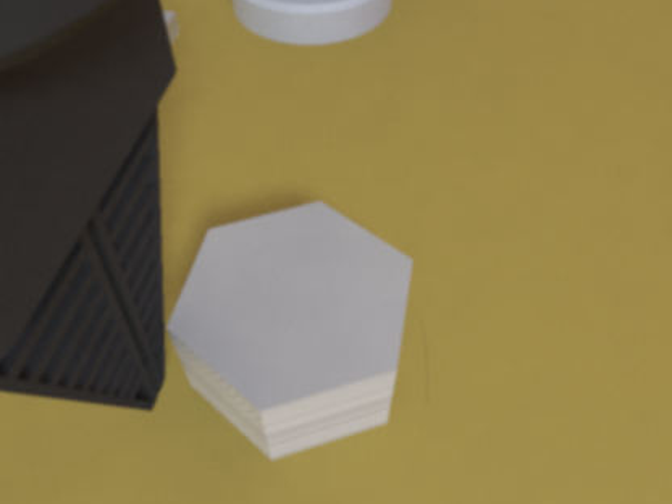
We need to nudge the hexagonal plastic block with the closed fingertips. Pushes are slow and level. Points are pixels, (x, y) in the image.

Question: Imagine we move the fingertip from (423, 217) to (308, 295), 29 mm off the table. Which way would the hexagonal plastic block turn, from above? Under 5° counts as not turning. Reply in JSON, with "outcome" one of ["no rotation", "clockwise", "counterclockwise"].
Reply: {"outcome": "no rotation"}

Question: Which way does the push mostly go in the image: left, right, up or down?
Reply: left
